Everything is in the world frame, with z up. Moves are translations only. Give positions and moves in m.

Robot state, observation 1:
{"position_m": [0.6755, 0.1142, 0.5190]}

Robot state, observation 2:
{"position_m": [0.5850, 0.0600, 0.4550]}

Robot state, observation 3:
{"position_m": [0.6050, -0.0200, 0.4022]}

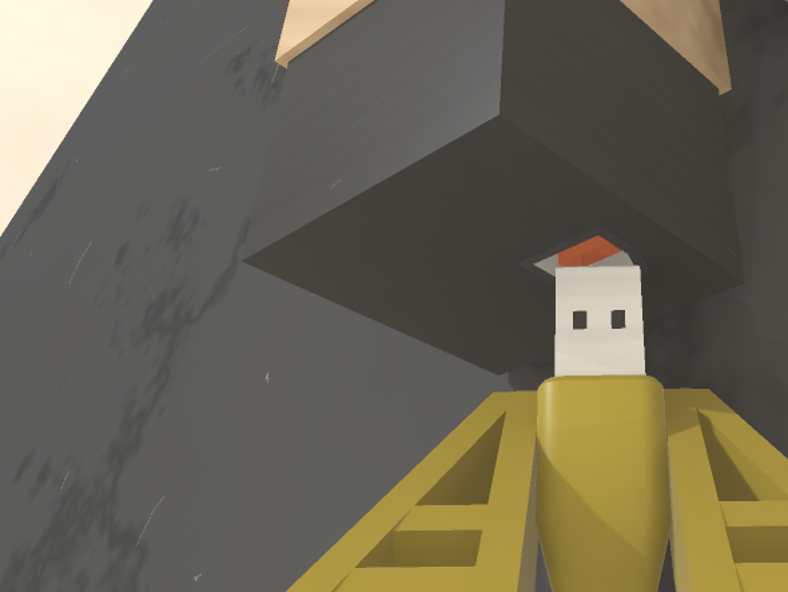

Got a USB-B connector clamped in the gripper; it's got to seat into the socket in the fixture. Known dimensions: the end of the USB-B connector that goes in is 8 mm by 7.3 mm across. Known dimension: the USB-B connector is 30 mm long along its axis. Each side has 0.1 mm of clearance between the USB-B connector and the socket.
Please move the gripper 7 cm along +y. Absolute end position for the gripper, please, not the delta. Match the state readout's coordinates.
[0.6050, 0.0500, 0.4022]
